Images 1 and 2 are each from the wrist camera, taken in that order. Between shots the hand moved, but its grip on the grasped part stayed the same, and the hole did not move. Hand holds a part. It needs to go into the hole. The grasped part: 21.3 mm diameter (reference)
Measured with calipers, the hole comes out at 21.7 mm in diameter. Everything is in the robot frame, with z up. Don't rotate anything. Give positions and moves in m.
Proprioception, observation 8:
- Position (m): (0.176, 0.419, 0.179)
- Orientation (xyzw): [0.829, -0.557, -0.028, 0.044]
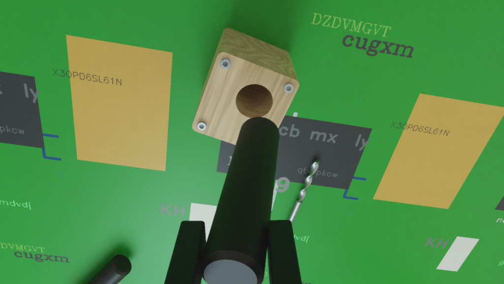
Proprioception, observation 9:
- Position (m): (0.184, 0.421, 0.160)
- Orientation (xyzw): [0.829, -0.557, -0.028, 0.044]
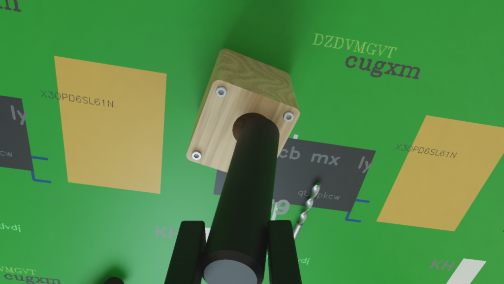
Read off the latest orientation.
[0.829, -0.557, -0.028, 0.044]
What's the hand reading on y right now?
0.421
